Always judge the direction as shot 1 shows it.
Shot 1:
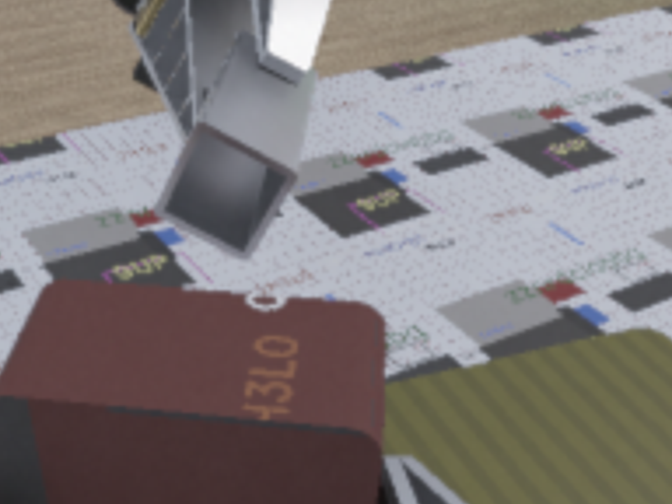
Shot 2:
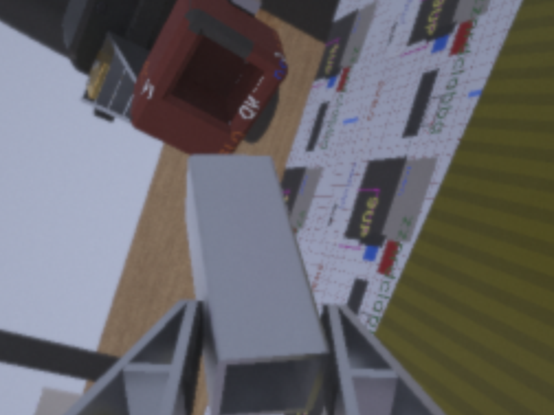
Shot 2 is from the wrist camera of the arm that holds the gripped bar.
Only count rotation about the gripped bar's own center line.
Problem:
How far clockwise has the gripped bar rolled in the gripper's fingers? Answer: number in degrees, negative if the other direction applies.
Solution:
-7

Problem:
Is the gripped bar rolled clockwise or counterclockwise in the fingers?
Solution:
Counterclockwise
